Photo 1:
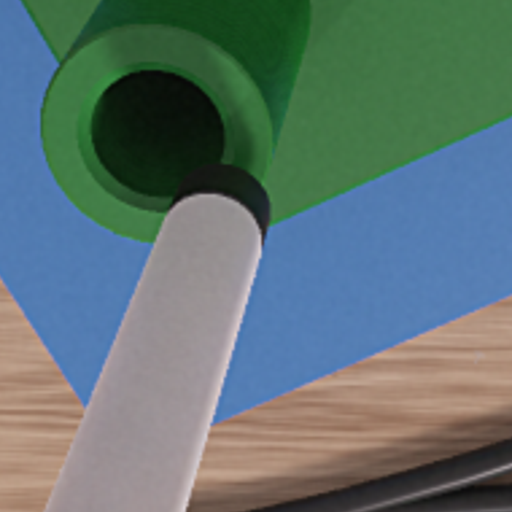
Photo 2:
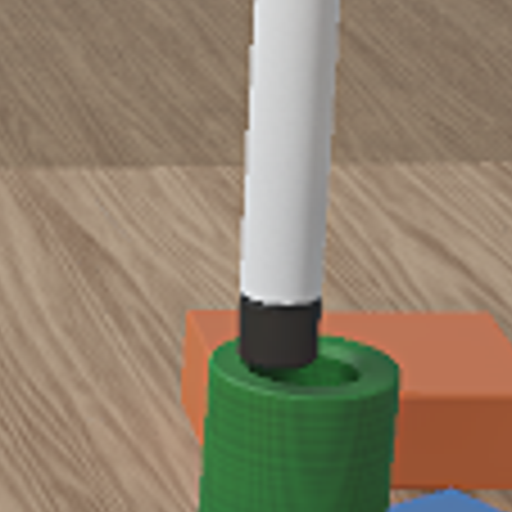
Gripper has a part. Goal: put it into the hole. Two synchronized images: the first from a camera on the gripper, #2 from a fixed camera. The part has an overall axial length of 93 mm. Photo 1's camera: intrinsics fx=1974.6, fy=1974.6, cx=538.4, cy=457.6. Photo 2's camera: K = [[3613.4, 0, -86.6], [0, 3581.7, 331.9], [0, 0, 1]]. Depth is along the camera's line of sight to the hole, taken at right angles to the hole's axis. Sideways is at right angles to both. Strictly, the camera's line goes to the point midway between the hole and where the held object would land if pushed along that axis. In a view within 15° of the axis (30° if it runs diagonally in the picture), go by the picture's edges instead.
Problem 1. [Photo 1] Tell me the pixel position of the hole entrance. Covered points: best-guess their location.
(156, 138)

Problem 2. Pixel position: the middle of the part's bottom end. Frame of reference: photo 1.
(223, 205)

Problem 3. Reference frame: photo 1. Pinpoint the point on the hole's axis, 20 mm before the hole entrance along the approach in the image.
(124, 208)

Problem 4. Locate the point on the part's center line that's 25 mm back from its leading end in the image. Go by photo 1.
(188, 307)

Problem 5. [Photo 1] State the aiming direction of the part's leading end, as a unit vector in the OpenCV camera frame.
[0.00, -0.50, 0.87]

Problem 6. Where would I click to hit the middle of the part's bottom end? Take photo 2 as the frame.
(277, 360)

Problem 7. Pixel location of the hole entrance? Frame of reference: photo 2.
(305, 363)

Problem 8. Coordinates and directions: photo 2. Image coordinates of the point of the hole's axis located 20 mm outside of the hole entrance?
(317, 216)

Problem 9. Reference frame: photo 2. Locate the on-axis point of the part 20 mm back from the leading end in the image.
(285, 209)

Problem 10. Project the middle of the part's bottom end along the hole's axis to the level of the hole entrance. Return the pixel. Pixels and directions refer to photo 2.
(275, 384)

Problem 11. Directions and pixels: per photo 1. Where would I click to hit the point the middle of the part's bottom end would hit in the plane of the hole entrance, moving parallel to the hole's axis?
(227, 194)

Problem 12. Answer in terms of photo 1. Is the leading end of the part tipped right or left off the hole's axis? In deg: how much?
0°

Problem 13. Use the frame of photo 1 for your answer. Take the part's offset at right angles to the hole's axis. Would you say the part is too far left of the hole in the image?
No

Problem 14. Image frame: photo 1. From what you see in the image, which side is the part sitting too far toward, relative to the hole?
The right

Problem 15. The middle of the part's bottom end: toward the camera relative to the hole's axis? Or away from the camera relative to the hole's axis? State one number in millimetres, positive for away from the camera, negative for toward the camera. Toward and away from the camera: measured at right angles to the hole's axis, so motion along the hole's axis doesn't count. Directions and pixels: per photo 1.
3

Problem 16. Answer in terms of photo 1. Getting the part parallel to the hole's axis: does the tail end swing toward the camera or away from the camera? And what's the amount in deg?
1° toward

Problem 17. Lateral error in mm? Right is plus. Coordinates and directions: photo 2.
-4 mm

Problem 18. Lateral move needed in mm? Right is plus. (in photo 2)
4 mm

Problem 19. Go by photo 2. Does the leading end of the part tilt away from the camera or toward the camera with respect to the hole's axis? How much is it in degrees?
0°

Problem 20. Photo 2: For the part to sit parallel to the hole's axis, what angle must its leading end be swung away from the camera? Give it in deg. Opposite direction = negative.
0

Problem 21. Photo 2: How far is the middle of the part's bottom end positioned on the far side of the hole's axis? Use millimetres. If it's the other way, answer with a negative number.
-9

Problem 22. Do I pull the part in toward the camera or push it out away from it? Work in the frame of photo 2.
Push it out away from the camera, 9 mm.
